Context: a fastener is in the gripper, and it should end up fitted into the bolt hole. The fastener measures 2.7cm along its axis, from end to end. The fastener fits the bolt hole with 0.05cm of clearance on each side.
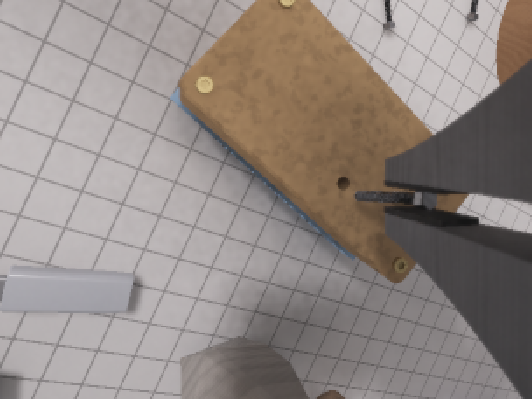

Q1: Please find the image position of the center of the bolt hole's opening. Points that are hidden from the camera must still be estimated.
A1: (343, 183)

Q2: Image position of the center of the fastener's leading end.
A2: (358, 195)

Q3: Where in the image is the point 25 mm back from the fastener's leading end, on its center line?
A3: (424, 199)

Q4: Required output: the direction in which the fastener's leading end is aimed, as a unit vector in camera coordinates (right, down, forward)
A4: [-0.46, 0.06, 0.89]

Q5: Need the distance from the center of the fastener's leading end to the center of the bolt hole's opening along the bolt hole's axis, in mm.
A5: 7.3 mm

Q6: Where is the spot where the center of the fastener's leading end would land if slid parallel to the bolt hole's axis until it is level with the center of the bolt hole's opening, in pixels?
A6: (347, 192)

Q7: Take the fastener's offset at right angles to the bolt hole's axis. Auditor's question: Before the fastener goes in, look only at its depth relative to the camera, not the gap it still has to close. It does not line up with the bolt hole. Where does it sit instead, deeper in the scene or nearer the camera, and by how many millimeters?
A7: Deeper in the scene, 2.2 mm

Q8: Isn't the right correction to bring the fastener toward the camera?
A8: Yes

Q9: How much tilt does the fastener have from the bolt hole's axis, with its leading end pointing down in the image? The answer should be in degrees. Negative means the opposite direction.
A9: +9

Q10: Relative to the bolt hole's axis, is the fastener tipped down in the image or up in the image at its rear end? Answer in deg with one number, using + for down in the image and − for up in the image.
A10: -9

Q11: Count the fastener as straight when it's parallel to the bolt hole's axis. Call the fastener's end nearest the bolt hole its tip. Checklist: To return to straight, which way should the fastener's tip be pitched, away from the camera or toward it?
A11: The tip should be pitched 8° away from the camera.
